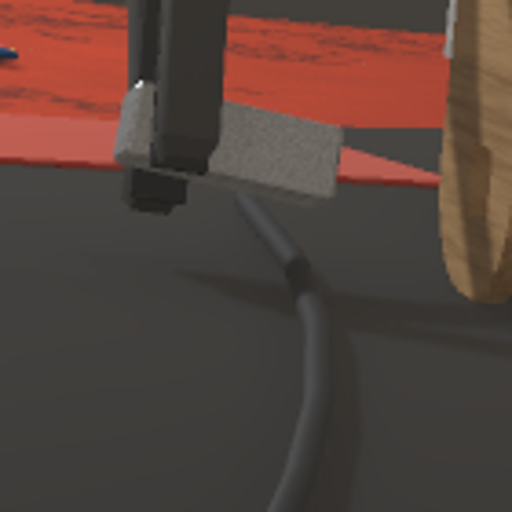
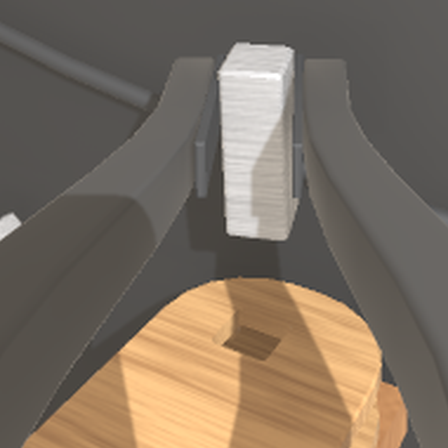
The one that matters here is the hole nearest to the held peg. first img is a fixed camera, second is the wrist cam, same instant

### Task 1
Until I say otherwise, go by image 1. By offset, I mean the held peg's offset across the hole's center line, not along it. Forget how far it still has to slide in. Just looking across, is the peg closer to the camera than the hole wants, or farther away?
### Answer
farther away
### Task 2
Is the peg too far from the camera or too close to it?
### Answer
Too far from the camera, by 1.6 mm.
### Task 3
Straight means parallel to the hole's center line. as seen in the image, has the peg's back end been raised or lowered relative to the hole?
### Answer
it's been raised.
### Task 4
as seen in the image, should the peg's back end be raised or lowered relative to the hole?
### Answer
it should be lowered.
